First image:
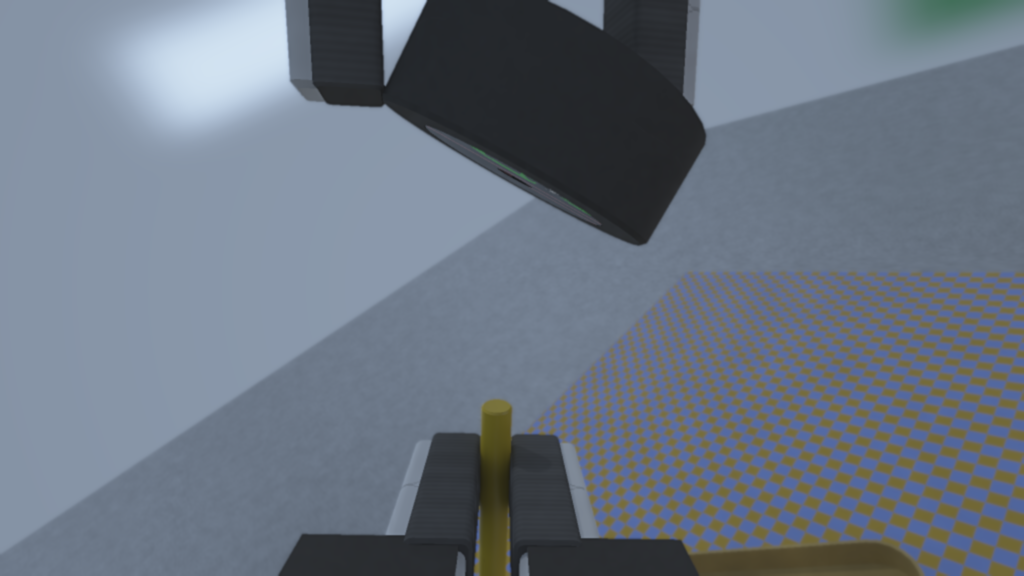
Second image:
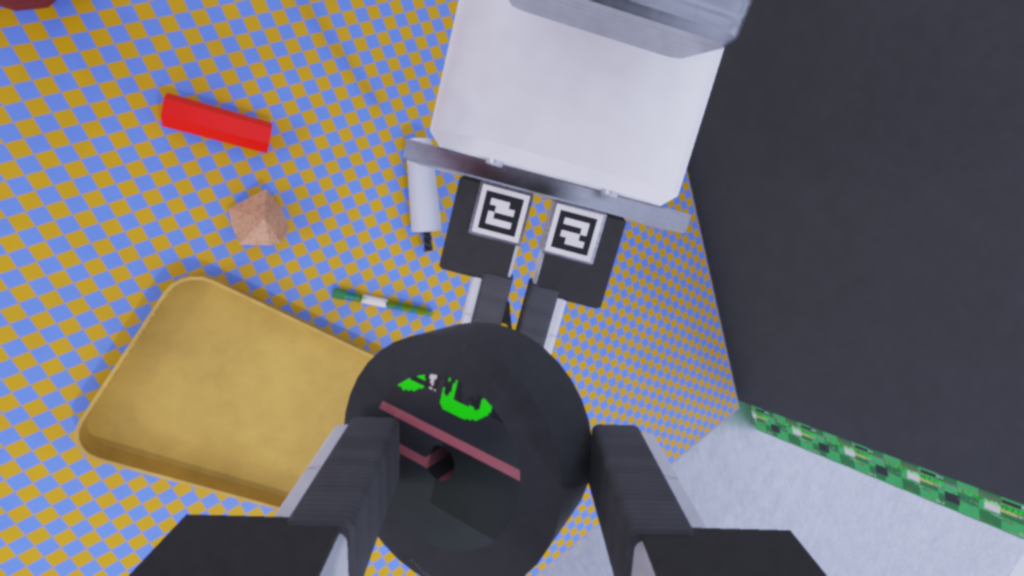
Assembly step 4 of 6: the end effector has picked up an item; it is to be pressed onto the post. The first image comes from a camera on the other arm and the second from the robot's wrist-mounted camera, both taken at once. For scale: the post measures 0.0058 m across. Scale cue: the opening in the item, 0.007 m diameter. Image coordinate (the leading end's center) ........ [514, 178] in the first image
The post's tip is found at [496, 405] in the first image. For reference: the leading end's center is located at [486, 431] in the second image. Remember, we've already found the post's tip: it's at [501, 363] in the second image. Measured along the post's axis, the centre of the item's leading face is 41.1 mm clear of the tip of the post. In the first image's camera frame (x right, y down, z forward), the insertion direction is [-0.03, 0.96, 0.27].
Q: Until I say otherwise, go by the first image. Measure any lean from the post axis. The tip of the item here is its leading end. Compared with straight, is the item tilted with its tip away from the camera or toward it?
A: It's tilted with its tip toward the camera.
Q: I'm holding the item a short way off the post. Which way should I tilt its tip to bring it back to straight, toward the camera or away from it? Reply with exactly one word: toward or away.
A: away
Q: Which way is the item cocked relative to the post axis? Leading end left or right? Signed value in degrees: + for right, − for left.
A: -27
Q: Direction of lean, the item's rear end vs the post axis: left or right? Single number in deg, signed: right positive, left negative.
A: 27
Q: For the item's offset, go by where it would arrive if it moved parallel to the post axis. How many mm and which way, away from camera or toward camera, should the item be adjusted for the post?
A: 6 mm toward the camera.
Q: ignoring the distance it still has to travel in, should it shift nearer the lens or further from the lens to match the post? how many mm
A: nearer the lens, 6 mm
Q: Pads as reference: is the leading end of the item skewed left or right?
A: Left
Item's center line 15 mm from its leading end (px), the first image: [556, 99]
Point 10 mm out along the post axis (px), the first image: [498, 355]
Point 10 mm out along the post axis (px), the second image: [501, 371]
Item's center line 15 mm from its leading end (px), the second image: [449, 455]
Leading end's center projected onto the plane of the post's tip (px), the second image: [490, 379]
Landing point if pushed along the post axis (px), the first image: [507, 390]
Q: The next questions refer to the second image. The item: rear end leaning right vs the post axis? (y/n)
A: No
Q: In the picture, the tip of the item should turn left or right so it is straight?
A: left
